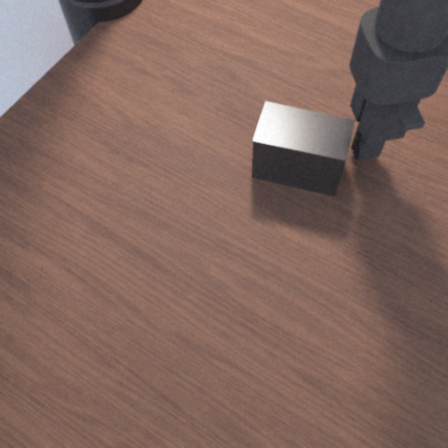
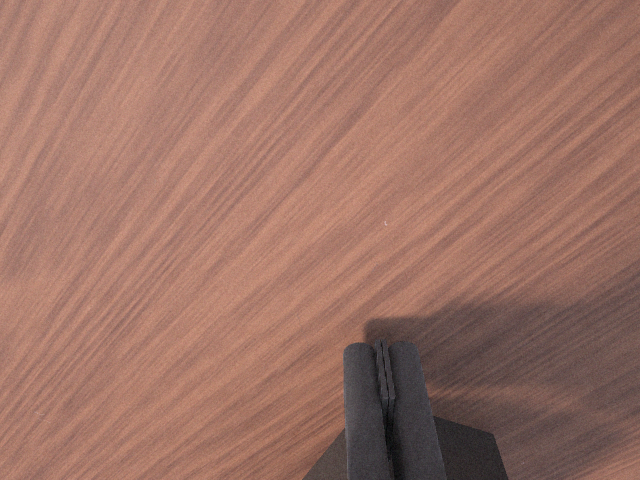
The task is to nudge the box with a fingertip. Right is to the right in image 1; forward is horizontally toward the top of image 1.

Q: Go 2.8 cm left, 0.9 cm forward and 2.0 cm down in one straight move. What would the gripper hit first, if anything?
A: The box
